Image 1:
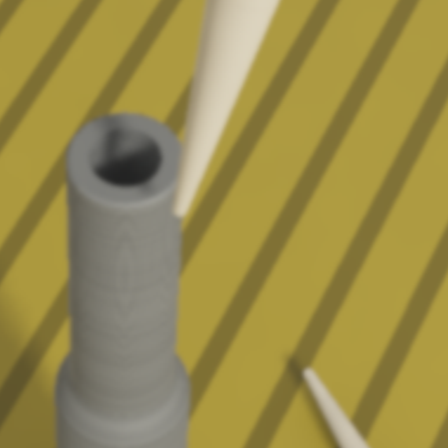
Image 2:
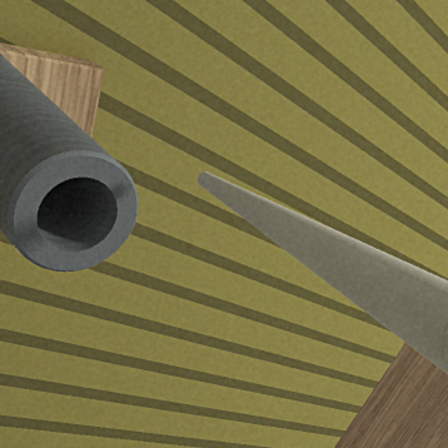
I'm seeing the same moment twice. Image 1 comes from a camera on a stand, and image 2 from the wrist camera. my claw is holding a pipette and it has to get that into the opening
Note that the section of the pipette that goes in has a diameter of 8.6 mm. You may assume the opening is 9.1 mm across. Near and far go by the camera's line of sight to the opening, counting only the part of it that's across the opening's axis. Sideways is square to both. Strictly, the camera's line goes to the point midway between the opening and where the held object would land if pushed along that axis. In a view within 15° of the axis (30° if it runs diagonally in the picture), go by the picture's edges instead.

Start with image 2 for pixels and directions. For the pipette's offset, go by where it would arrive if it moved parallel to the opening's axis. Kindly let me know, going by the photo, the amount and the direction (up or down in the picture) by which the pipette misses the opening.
Up, 13 mm

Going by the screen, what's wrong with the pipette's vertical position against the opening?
It's high

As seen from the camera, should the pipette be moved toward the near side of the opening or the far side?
near

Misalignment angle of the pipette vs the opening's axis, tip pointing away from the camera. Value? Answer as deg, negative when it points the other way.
5

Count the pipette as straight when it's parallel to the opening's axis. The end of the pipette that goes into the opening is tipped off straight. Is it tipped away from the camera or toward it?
away
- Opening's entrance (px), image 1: (125, 157)
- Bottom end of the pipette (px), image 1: (179, 209)
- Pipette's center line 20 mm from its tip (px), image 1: (209, 106)
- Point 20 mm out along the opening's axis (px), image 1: (126, 53)
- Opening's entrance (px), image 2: (78, 215)
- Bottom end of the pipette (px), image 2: (204, 179)
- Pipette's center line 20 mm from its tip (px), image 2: (317, 247)
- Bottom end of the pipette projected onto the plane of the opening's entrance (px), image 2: (178, 156)
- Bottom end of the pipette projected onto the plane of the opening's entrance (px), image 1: (178, 235)

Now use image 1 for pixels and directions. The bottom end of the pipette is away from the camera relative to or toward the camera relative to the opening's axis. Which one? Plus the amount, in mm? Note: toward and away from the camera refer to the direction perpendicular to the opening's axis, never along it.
Toward, 11 mm

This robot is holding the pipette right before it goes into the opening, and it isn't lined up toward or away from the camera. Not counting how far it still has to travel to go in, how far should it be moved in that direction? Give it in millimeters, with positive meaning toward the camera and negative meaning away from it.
-11 mm
